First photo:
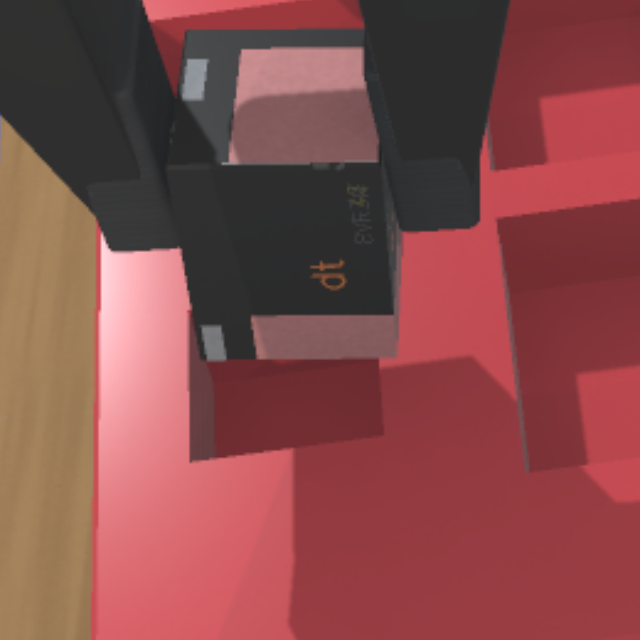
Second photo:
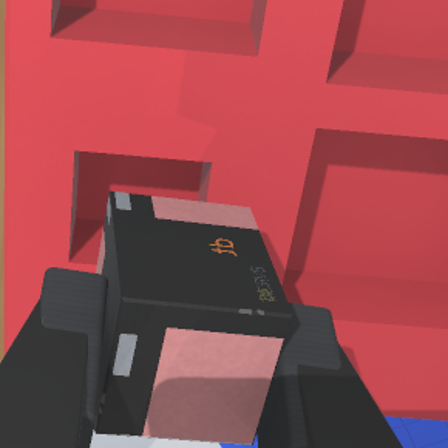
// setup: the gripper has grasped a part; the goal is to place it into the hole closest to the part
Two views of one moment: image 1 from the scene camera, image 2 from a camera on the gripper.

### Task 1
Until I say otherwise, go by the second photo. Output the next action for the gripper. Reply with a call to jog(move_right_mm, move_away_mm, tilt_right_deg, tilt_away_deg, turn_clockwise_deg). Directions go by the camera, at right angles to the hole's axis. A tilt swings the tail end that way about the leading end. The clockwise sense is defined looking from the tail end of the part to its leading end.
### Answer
jog(-4.9, 0.3, -6, 4, -5)
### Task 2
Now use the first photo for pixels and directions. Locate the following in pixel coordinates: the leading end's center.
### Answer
[304, 291]
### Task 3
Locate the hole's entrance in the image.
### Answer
[283, 371]
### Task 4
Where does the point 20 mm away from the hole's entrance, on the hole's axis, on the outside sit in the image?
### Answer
[248, 259]
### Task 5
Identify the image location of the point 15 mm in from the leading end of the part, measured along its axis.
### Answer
[292, 190]
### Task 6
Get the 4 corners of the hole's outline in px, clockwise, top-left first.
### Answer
[187, 310], [373, 285], [384, 435], [190, 462]
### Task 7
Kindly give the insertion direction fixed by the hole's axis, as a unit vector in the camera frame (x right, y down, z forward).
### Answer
[0.09, 0.55, 0.83]
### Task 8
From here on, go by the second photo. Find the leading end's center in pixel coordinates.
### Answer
[167, 258]
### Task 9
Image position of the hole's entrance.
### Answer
[137, 214]
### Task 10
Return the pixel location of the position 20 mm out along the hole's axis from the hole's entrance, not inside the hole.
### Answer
[134, 288]
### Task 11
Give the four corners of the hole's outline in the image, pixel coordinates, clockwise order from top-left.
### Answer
[74, 150], [212, 162], [195, 273], [68, 262]
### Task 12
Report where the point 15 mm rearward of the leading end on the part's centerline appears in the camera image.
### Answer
[178, 315]
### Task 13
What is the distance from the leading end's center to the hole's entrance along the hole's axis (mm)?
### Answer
12.8 mm
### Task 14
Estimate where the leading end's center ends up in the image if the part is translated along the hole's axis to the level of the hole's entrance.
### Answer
[167, 213]
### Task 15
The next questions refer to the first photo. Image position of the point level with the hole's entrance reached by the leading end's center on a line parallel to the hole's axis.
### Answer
[325, 361]
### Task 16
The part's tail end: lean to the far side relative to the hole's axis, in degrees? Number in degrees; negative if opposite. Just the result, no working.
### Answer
+3.5
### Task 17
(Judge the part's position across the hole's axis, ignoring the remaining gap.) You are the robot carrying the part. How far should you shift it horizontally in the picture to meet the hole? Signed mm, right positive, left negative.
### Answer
-4.9 mm
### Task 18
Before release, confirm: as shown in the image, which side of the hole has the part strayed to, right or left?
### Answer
Right
